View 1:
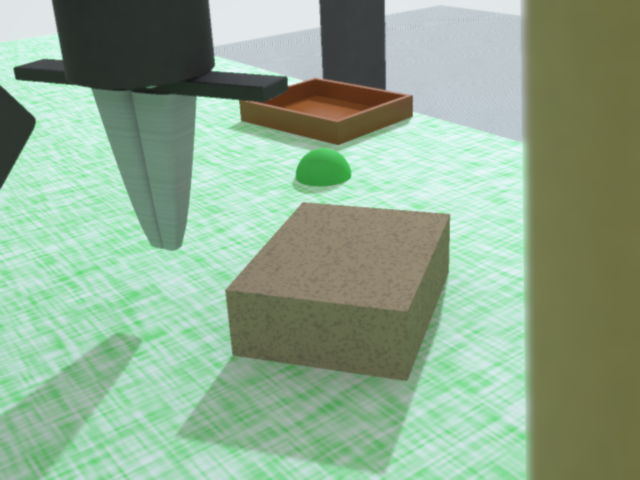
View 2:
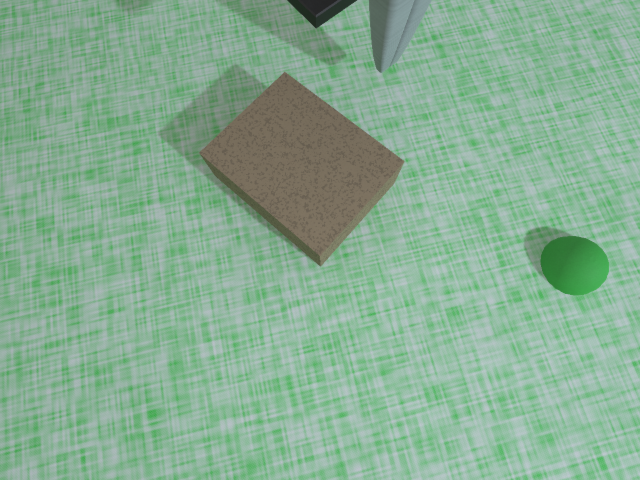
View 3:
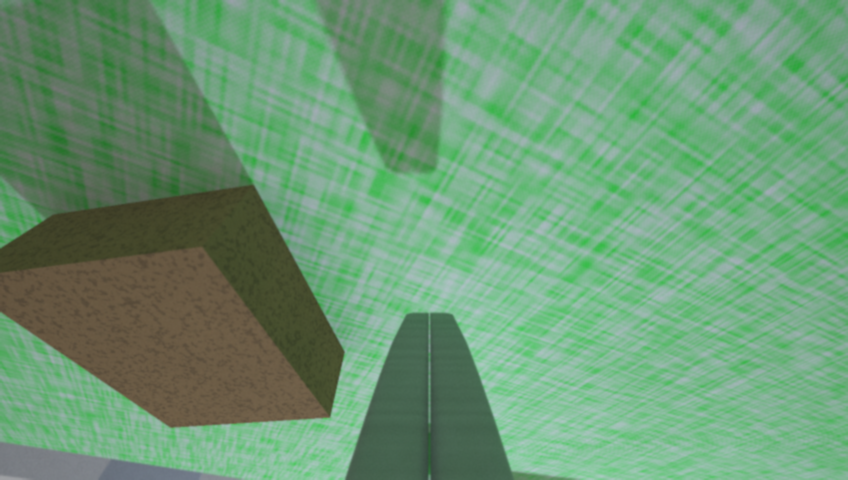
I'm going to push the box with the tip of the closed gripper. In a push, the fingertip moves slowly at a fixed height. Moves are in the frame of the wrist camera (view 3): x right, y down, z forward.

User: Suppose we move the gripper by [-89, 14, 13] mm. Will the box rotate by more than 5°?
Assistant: No.
